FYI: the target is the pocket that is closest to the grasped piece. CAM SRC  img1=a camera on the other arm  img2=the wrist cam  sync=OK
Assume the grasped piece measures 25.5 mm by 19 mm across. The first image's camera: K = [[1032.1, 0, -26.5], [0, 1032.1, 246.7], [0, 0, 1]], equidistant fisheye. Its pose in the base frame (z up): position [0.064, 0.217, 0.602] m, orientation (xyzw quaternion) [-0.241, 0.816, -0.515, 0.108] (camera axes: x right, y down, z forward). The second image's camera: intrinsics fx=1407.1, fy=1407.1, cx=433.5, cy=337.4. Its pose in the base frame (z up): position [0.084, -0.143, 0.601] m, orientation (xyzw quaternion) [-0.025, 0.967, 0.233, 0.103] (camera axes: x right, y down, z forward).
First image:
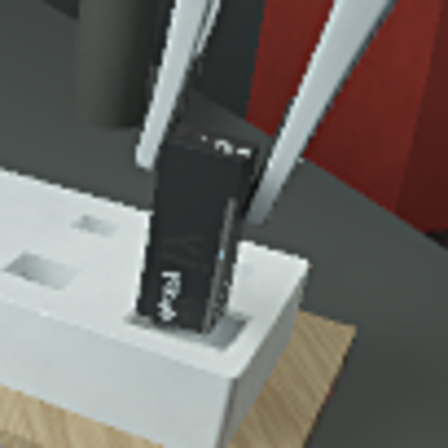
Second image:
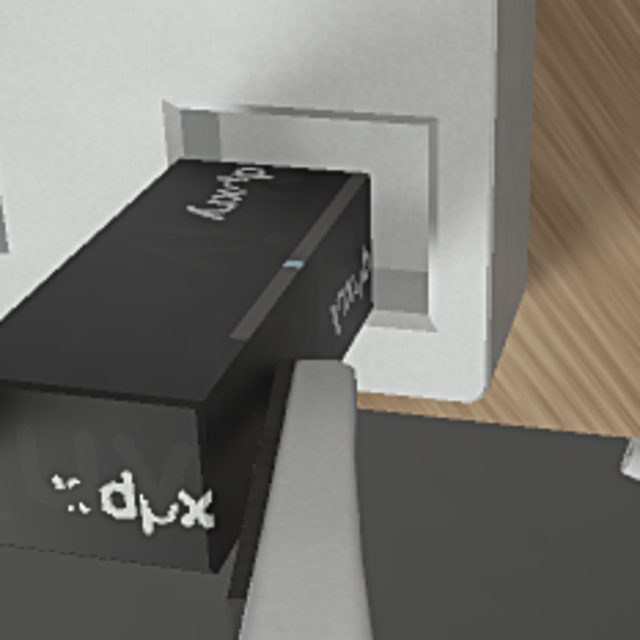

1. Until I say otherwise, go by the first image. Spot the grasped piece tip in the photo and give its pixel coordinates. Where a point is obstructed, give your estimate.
x=180, y=313

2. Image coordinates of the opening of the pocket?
x=189, y=318

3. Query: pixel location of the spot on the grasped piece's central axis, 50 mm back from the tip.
x=206, y=172

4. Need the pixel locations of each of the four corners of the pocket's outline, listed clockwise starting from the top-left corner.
x=157, y=288, x=247, y=317, x=223, y=352, x=128, y=320

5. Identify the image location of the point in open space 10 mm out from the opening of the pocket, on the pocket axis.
x=194, y=292

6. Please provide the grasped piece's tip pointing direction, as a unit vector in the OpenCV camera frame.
[-0.07, 0.89, 0.45]

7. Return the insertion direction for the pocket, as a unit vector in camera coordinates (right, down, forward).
[-0.07, 0.89, 0.45]

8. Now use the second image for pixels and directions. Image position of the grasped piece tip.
x=278, y=232

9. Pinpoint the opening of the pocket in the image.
x=302, y=217

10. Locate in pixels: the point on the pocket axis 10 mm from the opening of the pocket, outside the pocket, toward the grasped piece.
x=278, y=247

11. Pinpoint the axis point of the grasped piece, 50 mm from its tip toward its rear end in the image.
x=124, y=422

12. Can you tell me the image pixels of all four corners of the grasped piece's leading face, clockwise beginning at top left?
x=184, y=161, x=366, y=175, x=369, y=302, x=195, y=285

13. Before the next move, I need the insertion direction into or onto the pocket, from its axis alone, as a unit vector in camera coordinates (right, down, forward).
[0.21, -0.45, 0.87]

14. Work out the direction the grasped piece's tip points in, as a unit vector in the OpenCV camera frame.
[0.21, -0.45, 0.87]

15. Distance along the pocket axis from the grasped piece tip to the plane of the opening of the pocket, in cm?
0.18 cm

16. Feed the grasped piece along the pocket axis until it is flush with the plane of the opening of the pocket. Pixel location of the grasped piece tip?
x=282, y=227

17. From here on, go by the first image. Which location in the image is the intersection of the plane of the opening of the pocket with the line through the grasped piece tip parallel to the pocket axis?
x=179, y=318

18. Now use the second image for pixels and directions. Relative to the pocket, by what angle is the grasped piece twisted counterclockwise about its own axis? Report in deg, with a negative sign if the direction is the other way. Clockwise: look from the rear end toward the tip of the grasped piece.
0

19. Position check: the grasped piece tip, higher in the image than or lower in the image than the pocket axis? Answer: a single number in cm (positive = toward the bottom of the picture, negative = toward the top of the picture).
0.16

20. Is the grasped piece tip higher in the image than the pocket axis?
No

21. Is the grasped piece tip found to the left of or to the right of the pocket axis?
Left

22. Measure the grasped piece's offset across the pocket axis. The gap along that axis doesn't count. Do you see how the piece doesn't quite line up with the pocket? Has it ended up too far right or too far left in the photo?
It's ended up too far left.

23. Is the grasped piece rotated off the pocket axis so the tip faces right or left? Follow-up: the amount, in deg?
0 degrees

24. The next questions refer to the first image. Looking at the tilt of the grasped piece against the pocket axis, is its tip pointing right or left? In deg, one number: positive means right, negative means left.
0
